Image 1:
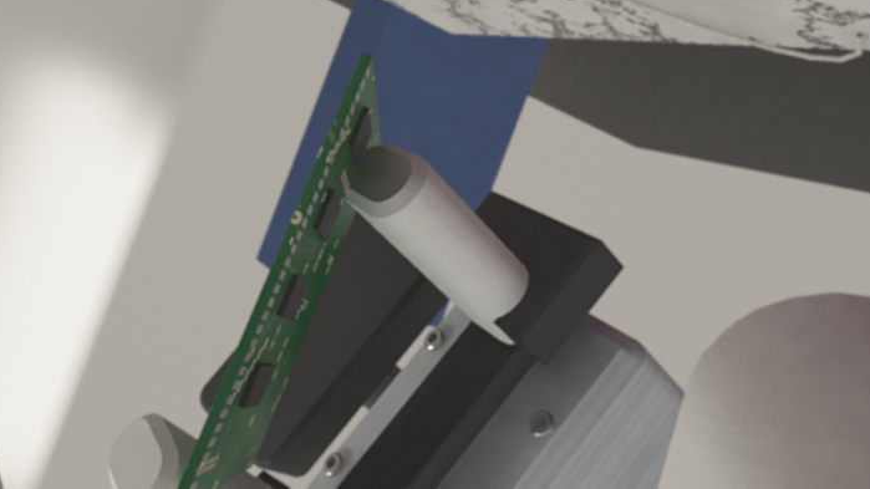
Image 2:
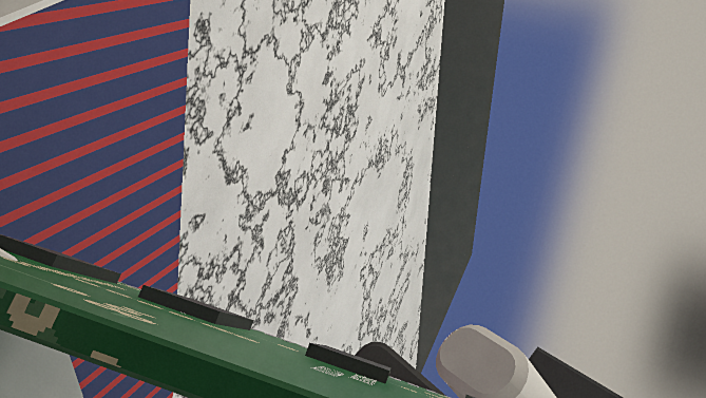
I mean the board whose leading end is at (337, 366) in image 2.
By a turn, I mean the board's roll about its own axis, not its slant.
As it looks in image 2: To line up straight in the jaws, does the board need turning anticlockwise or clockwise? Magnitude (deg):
18° anticlockwise

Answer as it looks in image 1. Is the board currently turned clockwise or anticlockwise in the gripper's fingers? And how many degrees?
18° anticlockwise

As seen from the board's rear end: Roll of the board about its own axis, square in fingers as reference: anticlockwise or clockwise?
clockwise
